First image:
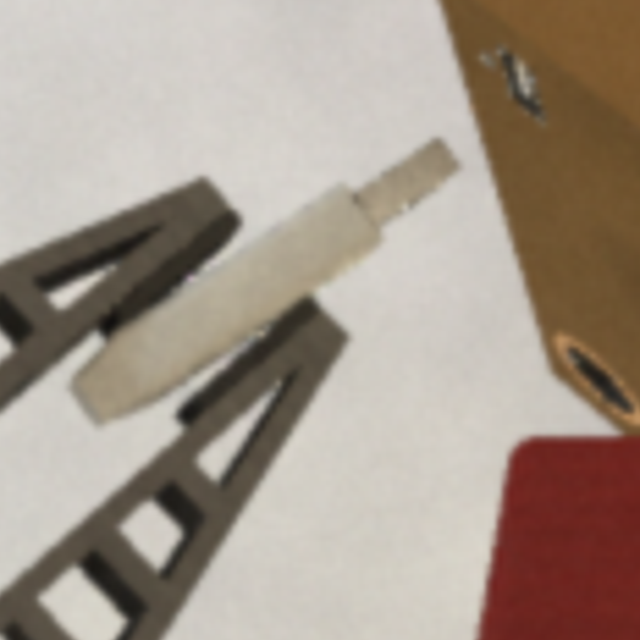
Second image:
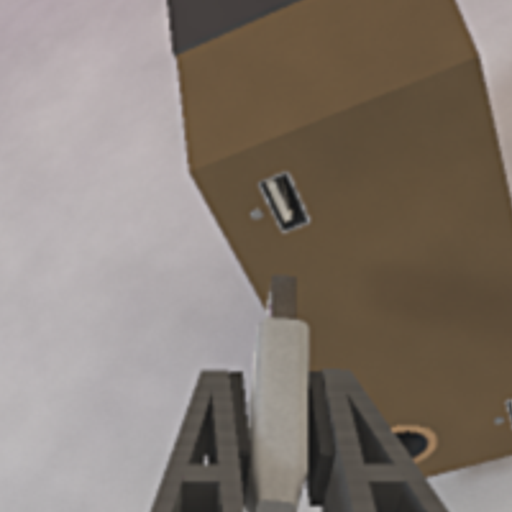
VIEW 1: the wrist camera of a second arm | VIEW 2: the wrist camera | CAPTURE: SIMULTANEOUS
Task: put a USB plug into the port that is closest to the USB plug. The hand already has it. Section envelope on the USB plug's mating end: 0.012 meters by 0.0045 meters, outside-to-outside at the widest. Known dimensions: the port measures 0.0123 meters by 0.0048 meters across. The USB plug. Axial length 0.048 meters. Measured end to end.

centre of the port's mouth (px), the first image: (522, 85)
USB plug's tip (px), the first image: (440, 161)
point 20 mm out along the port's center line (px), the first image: (392, 207)
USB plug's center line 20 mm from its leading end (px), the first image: (296, 259)
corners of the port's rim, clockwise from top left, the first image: (499, 45), (530, 70), (544, 123), (514, 99)
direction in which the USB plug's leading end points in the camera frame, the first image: [0.74, -0.52, 0.42]
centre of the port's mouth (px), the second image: (284, 202)
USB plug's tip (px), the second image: (280, 299)
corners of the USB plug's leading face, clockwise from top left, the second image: (271, 273), (297, 275), (289, 323), (265, 321)
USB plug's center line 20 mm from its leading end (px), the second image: (278, 382)
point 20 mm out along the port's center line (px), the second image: (301, 285)
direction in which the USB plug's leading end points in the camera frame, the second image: [0.12, -0.76, 0.63]
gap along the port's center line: 9.3 mm
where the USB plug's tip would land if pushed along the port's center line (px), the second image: (274, 262)
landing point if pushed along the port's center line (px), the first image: (497, 107)
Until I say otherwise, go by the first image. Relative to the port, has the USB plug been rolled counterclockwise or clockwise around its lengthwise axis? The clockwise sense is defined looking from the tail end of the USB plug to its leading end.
clockwise
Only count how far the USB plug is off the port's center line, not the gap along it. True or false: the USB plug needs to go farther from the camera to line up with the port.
False
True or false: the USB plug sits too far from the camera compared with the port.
True
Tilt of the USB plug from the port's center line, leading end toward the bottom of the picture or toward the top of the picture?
down
